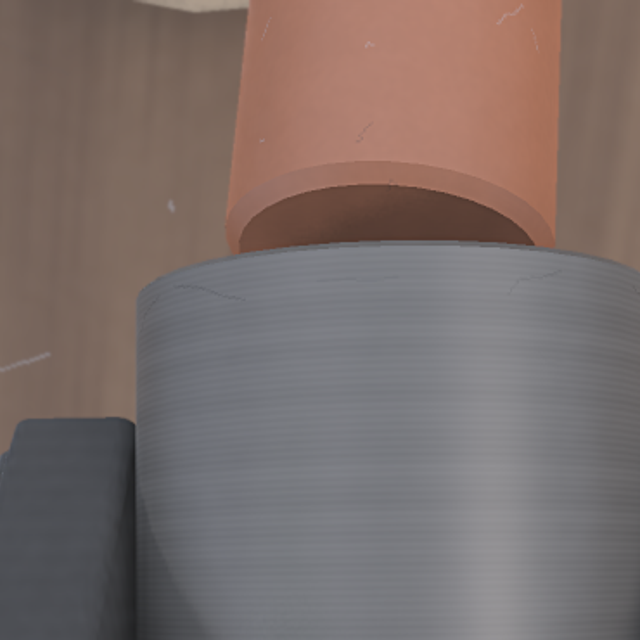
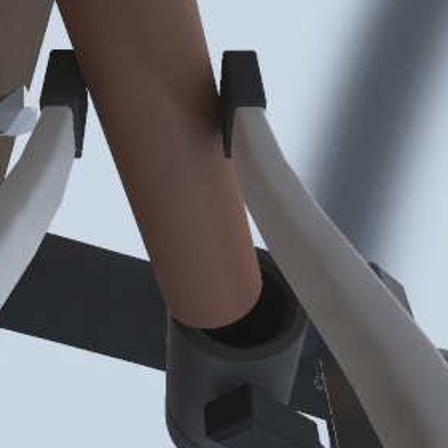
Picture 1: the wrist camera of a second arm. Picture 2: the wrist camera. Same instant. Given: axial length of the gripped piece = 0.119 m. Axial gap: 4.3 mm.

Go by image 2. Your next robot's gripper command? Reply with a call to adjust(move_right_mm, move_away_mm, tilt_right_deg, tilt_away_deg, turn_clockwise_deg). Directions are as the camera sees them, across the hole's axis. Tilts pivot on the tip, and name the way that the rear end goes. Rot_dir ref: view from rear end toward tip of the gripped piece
adjust(6.5, 1.7, 15, -2, 0)

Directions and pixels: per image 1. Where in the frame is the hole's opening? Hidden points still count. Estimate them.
(395, 299)

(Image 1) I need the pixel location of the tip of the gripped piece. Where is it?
(388, 260)

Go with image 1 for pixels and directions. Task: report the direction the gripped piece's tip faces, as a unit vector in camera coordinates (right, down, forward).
[-0.07, 0.95, -0.32]

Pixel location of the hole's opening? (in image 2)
(238, 297)

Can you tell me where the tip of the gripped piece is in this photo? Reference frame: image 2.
(213, 289)

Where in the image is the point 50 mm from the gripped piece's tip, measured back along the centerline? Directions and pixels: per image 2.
(166, 132)

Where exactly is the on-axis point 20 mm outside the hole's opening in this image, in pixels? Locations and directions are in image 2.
(245, 246)

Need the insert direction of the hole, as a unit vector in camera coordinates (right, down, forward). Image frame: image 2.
[-0.02, 0.79, 0.61]

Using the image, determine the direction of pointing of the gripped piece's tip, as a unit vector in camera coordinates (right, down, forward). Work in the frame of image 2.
[0.23, 0.81, 0.54]

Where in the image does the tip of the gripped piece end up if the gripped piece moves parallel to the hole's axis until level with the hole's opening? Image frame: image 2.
(212, 299)

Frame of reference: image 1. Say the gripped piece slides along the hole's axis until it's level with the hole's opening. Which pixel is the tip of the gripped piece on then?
(389, 316)

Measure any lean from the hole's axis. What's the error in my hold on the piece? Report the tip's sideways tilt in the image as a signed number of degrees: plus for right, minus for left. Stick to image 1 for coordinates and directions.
-4°

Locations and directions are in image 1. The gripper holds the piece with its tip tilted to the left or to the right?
The tip is tilted to the left.
